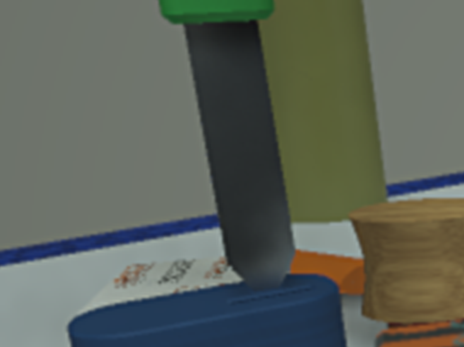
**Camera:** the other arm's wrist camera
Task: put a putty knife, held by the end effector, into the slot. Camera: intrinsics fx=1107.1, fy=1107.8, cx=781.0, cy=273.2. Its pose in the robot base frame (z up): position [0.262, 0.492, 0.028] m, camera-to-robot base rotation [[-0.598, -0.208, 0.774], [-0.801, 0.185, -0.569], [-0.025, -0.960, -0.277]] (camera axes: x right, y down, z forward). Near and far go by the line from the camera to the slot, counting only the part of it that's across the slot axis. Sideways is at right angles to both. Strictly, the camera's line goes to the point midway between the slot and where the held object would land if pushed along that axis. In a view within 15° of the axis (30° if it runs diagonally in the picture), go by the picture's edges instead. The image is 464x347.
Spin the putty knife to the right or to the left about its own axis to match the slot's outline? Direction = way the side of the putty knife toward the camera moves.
right

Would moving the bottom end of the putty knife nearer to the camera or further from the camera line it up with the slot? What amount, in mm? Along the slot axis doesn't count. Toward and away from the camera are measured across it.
Hard to tell from this view: probably between 12.0 mm nearer and 2.0 mm nearer. I'd look again from closer, or from another side.

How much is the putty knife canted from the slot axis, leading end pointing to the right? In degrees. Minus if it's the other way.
+0.6

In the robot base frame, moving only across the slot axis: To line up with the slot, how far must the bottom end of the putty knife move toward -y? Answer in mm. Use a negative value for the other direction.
+0.2

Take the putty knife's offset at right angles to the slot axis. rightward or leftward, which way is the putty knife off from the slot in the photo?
leftward

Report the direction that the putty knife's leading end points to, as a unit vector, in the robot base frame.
[-0.05, 0.00, -1.00]

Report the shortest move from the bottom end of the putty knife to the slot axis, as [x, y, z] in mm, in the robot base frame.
[-4.6, -0.2, 0.0]

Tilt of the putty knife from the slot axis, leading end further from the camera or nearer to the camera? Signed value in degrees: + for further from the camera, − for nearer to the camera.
-2.9

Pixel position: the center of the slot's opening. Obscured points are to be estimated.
(272, 294)

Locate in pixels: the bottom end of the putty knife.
(267, 289)

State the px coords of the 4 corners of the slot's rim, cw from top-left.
(230, 299), (309, 285), (313, 288), (233, 303)

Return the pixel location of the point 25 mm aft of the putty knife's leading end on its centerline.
(249, 188)

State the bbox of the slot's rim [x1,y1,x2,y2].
[230, 285, 313, 303]

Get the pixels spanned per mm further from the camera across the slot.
1.1

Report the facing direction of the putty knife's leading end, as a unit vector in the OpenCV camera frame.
[0.06, 0.97, 0.24]

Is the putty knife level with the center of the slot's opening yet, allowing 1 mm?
yes

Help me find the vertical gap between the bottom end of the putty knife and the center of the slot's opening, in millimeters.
0.2

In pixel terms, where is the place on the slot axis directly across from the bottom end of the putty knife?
(272, 293)

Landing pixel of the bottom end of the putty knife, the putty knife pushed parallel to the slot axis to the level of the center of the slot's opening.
(267, 290)
